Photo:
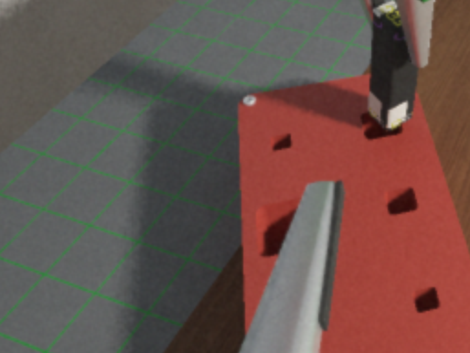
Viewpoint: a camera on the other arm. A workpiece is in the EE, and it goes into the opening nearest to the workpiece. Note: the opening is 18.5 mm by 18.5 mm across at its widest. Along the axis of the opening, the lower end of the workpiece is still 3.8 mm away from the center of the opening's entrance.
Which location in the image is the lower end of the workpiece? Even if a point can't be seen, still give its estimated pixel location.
[390, 114]
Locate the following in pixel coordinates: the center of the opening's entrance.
[381, 123]
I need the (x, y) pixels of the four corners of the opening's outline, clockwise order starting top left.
[359, 113], [396, 106], [404, 133], [365, 140]
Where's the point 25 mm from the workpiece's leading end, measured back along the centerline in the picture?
[393, 78]
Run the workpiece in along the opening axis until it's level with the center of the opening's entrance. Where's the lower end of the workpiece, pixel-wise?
[390, 120]
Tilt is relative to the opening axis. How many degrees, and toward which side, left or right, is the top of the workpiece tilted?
6 degrees, right
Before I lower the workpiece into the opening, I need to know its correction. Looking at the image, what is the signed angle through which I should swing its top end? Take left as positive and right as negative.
6°
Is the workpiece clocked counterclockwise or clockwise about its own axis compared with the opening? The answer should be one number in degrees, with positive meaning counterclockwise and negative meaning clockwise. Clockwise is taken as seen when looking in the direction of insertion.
+26
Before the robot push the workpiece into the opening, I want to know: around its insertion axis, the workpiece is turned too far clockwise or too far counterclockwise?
Too far counterclockwise
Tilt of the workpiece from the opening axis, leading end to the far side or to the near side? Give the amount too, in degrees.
Far side, 4°
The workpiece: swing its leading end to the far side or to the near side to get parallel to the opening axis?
Near side
